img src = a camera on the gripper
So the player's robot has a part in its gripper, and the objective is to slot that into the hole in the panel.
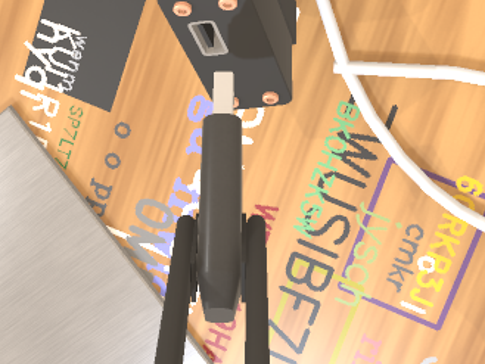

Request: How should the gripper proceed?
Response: Tilt the part's tail end 2 degrees left and 5 degrees closer to the camera, pivoting on its tip. Roll it 15 degrees counterclockwise, as seen from its tail end. Move the part 4.6 mm left and 1.3 mm closer to the camera. Then push it straight in.
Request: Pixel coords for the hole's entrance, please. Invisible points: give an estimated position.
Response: (208, 38)
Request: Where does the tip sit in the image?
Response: (224, 83)
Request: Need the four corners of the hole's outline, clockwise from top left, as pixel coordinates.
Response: (190, 24), (210, 22), (225, 51), (206, 54)
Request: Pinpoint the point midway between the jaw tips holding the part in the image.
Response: (221, 231)
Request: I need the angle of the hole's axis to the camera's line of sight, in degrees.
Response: 54 degrees
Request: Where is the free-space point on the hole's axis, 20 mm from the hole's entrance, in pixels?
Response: (202, 109)
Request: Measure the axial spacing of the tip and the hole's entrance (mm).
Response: 11.9 mm
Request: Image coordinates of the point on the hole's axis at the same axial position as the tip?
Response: (205, 79)
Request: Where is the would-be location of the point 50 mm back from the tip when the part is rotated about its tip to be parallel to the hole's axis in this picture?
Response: (210, 299)
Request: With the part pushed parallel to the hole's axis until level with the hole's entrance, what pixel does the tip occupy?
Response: (226, 42)
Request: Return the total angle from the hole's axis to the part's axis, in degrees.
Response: 5 degrees
